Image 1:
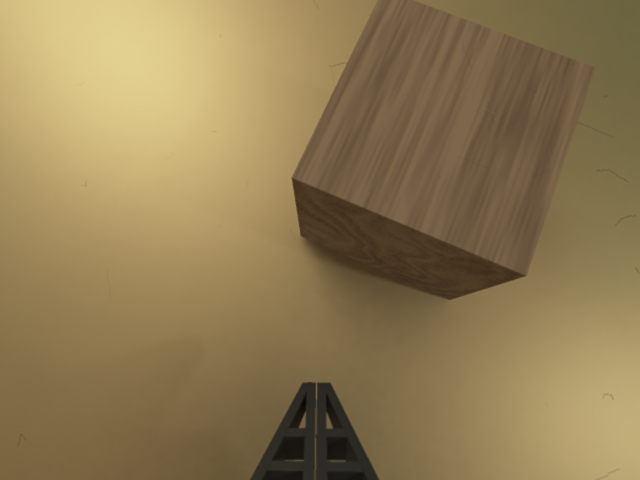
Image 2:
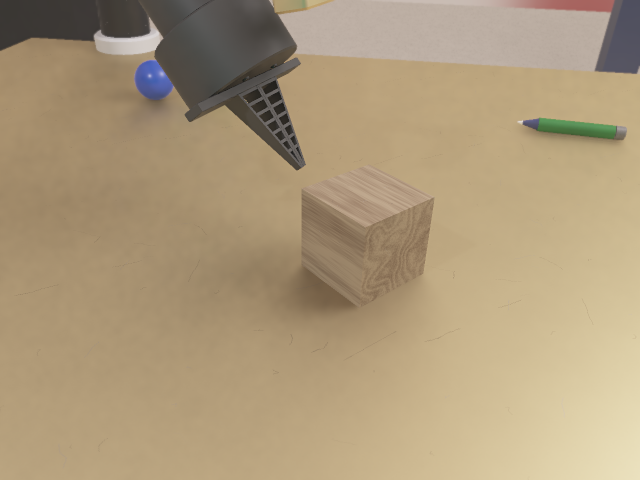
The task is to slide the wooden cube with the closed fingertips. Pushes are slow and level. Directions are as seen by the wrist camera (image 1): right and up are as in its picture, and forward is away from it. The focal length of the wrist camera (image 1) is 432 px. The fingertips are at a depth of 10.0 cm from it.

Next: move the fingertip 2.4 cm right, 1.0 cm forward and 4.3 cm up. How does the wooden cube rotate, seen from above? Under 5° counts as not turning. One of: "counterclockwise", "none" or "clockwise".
none
